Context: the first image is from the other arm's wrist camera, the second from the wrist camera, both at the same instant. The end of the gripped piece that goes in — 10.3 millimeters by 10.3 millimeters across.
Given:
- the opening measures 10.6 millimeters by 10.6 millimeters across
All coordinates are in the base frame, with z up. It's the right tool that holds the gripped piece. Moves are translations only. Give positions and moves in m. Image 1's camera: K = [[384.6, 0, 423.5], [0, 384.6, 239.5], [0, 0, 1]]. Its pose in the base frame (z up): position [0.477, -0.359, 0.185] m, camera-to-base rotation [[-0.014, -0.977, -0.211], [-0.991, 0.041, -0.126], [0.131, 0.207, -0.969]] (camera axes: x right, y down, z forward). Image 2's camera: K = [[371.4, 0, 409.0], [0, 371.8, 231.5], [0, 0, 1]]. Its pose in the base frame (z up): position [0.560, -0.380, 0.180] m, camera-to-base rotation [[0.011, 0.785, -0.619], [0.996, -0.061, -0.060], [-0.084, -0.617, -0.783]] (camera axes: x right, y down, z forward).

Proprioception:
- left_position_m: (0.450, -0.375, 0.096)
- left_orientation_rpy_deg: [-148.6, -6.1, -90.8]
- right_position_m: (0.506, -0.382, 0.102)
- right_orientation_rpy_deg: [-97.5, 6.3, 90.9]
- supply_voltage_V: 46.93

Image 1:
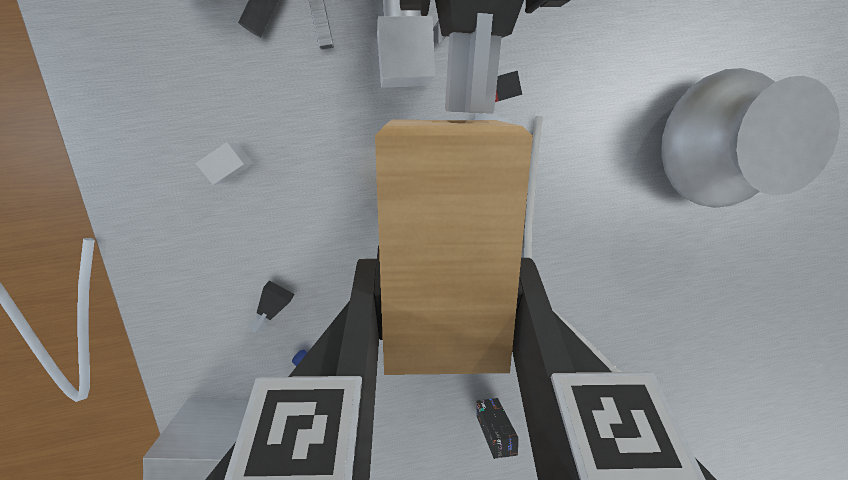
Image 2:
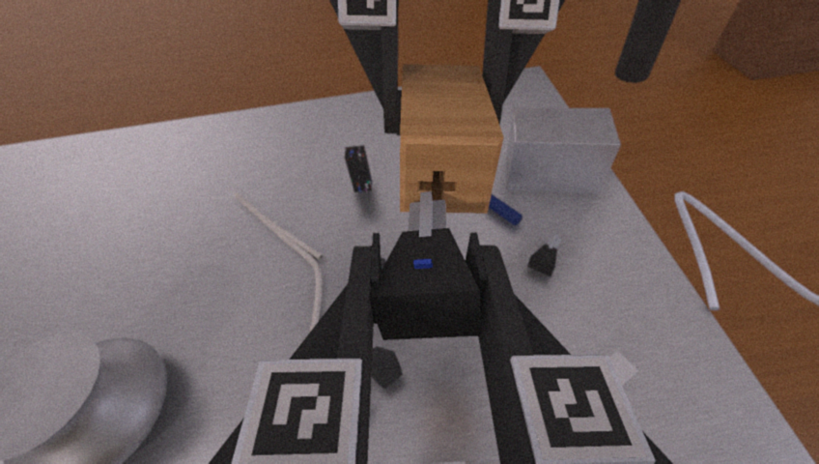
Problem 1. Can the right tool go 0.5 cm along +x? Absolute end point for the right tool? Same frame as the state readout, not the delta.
(0.511, -0.382, 0.102)
